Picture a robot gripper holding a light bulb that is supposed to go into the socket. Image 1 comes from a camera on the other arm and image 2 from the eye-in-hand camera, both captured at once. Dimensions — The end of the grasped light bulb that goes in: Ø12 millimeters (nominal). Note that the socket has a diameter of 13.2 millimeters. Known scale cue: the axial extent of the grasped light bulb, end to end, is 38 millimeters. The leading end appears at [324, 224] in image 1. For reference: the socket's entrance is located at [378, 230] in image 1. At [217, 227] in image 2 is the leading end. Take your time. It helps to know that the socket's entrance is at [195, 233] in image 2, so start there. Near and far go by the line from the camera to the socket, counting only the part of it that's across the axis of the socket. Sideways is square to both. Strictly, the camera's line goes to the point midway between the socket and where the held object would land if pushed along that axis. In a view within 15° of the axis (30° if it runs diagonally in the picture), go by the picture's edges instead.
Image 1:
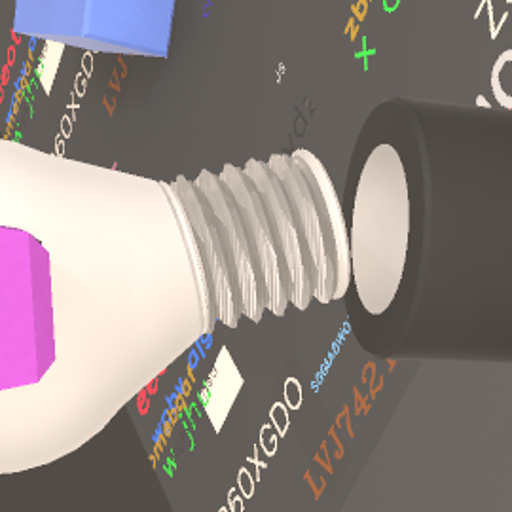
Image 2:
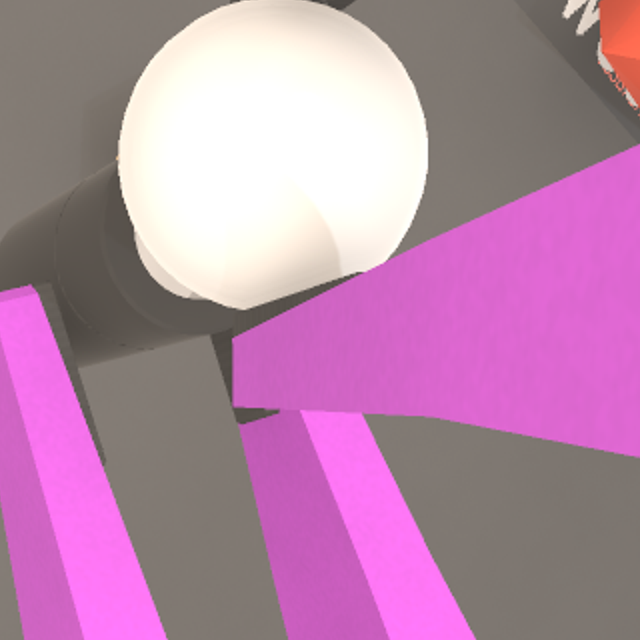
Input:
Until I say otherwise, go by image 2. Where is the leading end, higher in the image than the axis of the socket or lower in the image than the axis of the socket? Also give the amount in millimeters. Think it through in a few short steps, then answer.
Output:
Leading end at [217, 227], socket at [195, 233]
Gap along the axis ≈ 4.6 mm
Pushed straight in, it lands at [196, 236]
Its miss has a component of 3.4 px down in the image
Scale that way ≈ 10.13 px/mm
Offset = 3.4 / 10.13 = 0.3 mm
So: 0.3 mm lower

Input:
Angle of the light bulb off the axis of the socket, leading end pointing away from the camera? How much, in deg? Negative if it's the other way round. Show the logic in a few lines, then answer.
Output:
Leading end at [217, 227]
30 mm back along its center line: [281, 146]
If it were straight, that would be at [389, 155]
The difference has a component of 88.1 px towards the camera
At about 11.19 px/mm, that's 88.1 / 11.19 = 7.9 mm
Its tail end leans asin(7.9 / 30) = 15° that way, so its leading end points away from the camera
So: 15

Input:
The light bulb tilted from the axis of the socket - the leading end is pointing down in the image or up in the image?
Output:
down
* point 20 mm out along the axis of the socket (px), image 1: [121, 211]
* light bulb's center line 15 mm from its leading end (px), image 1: [135, 270]
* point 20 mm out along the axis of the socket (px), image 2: [294, 191]
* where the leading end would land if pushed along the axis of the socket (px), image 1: [379, 228]
